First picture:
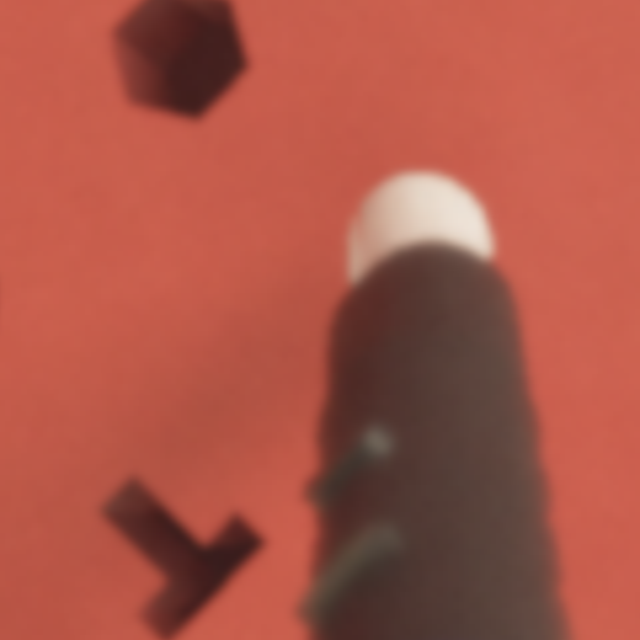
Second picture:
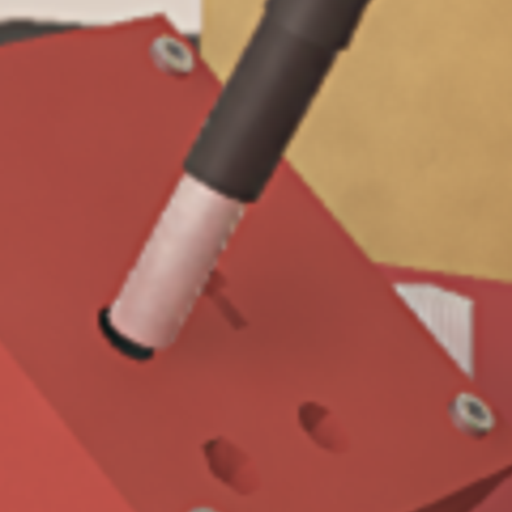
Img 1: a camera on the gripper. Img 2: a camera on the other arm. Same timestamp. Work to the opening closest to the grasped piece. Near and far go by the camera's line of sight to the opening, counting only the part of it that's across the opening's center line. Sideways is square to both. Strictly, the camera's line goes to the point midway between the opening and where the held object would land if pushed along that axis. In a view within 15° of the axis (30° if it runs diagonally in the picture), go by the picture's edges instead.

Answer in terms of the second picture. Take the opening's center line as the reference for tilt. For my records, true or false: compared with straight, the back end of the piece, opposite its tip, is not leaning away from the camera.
False
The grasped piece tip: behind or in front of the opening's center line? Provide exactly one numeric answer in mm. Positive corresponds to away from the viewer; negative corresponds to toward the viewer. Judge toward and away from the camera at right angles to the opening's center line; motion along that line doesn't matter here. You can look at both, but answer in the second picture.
-2
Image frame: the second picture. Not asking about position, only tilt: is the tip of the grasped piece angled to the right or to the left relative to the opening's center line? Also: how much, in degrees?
14° right
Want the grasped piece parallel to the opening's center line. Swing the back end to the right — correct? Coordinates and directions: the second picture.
Yes
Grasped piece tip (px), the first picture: [418, 240]
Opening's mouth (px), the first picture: [418, 285]
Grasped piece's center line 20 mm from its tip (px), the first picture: [425, 369]
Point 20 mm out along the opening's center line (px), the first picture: [362, 254]
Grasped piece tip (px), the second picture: [139, 331]
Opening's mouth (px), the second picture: [126, 333]
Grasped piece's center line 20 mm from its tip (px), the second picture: [250, 126]
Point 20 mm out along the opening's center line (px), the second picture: [271, 180]
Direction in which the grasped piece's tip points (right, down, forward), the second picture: [-0.43, 0.85, 0.32]
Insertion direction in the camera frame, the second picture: [-0.55, 0.64, 0.54]
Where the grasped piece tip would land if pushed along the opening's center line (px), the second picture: [124, 346]
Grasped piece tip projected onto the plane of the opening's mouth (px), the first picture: [423, 244]
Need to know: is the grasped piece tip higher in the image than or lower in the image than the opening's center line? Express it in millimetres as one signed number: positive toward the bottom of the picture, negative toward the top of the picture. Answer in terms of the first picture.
-2
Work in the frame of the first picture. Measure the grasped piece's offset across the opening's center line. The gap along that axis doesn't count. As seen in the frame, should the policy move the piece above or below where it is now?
Below
